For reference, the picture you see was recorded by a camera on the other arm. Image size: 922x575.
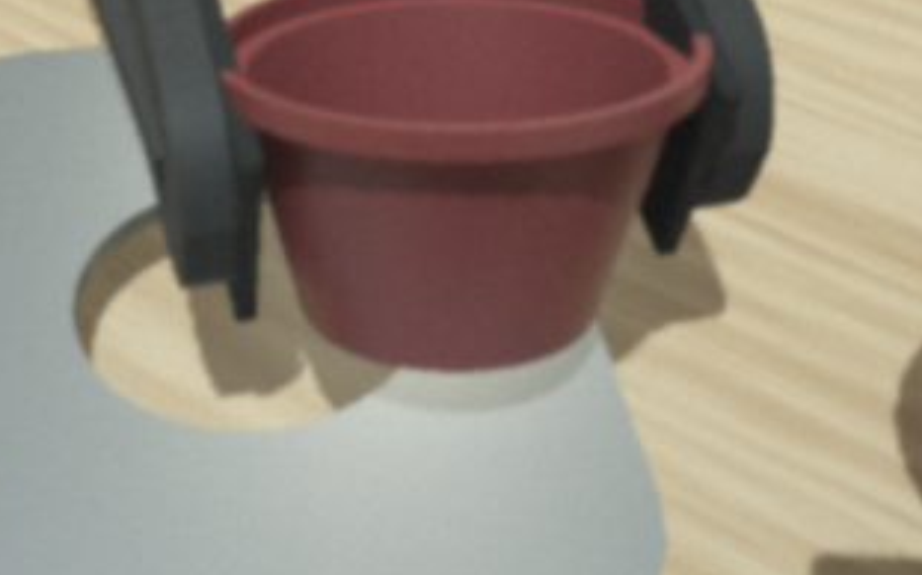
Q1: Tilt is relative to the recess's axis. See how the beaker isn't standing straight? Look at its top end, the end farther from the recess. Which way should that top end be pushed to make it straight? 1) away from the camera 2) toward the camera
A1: 2
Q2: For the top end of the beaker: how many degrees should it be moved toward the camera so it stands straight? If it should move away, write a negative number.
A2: +16°
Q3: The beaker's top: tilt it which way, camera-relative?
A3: Toward the camera.
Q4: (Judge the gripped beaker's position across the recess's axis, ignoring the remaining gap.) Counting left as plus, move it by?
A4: 15.5 mm
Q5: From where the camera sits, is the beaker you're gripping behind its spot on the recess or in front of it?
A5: In front
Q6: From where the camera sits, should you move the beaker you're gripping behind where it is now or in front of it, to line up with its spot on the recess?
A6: Behind
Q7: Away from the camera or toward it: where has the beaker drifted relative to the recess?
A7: Toward it
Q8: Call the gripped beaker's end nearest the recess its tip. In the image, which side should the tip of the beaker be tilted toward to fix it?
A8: Left
